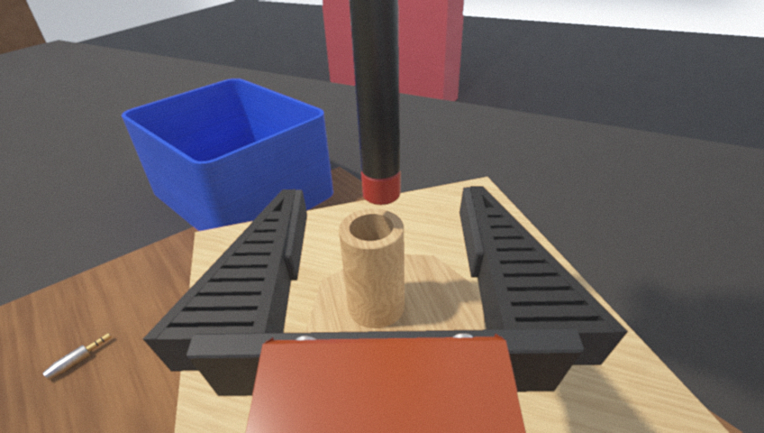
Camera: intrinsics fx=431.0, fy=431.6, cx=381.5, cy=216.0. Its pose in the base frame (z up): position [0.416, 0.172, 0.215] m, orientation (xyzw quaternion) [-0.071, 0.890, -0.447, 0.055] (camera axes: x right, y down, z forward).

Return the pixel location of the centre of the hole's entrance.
(371,226)

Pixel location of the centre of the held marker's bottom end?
(381,196)

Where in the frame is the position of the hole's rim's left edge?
(349,228)

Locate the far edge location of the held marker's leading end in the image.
(381,187)

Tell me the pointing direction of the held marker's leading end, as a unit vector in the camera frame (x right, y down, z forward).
[0.03, 0.80, 0.59]

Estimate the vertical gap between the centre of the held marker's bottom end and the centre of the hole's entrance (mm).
12.1 mm

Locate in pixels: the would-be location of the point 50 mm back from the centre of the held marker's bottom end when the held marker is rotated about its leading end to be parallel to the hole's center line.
(376,78)

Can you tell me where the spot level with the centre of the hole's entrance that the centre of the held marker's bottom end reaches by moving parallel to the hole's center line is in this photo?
(382,219)

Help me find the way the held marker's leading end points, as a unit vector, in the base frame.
[0.00, 0.00, -1.00]

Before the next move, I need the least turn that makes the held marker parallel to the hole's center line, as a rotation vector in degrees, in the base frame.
[0, 0, 0]

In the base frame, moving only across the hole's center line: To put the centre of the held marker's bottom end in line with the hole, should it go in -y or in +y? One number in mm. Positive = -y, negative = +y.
-6.1

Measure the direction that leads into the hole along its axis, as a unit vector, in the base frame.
[0.00, 0.00, -1.00]

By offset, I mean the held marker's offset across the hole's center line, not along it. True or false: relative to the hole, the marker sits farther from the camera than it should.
True

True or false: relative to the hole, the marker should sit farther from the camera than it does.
False

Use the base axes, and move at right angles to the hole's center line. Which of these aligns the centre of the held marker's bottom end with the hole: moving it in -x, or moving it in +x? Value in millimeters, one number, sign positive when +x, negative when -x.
3.9
